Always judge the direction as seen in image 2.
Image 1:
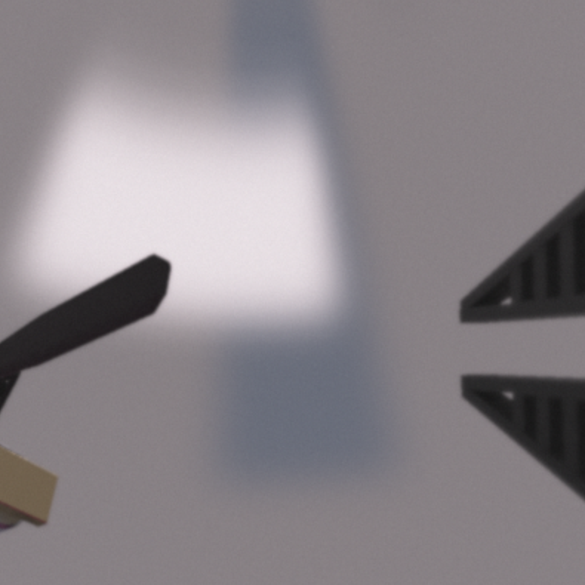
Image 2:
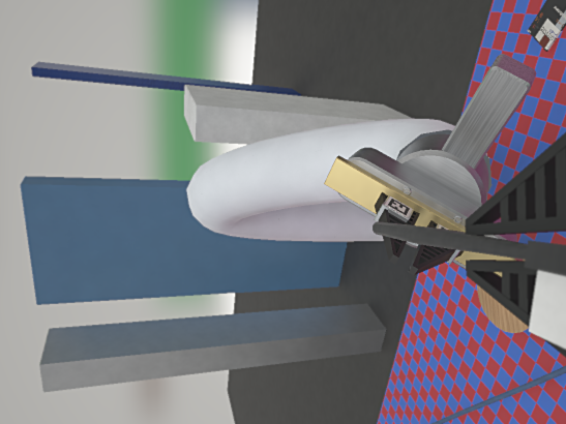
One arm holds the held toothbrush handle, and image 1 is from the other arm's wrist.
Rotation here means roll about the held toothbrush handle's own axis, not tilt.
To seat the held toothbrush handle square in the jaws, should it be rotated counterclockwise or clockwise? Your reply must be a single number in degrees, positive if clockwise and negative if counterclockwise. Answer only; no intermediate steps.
-7
